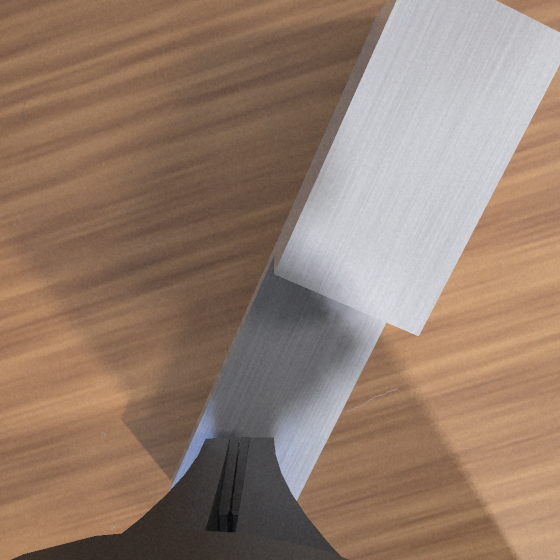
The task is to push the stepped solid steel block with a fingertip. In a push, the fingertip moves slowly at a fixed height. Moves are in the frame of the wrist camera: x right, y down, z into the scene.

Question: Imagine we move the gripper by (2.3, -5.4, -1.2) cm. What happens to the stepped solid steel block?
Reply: It slides along with almost no turn.
